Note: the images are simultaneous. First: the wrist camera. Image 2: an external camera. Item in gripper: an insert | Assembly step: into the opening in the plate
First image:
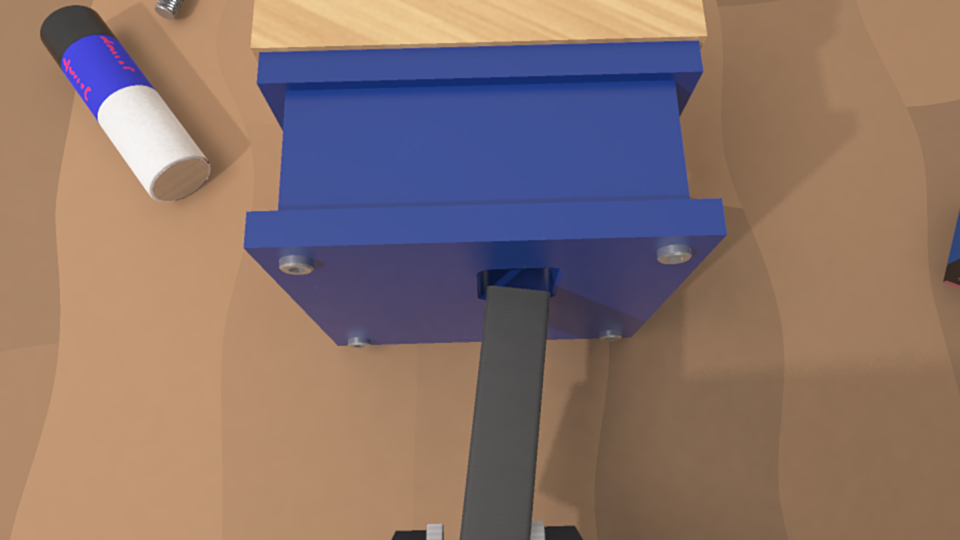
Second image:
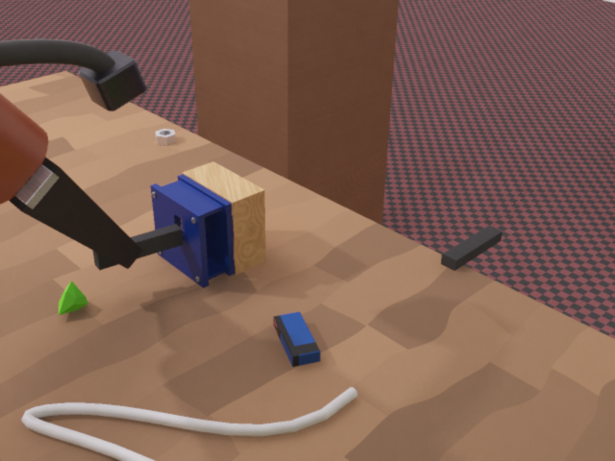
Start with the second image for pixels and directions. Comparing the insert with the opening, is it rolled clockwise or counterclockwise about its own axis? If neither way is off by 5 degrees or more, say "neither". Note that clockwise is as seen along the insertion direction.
neither
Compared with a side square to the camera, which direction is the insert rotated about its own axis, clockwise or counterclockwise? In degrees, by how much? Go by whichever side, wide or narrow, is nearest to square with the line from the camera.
33 degrees clockwise
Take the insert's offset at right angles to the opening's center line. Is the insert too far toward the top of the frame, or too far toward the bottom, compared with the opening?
Too far toward the bottom
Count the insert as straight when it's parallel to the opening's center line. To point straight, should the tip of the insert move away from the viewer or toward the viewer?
away
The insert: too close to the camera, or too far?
Too far
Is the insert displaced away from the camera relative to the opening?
Yes
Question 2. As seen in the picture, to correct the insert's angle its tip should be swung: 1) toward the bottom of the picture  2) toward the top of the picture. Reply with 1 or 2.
2
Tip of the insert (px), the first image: (517, 301)
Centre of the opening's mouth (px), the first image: (518, 285)
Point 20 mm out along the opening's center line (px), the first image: (524, 415)
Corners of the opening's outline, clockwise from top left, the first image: (480, 270), (561, 268), (551, 297), (480, 299)
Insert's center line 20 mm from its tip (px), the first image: (505, 424)
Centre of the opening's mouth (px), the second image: (179, 226)
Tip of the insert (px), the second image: (179, 234)
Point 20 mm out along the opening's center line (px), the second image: (156, 236)
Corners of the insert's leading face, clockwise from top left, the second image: (175, 223), (181, 229), (182, 245), (176, 239)
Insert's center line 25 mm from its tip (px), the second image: (147, 243)
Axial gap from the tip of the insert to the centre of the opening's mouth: 1 mm
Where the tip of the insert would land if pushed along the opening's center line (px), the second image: (180, 234)
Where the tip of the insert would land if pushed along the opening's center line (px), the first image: (516, 295)
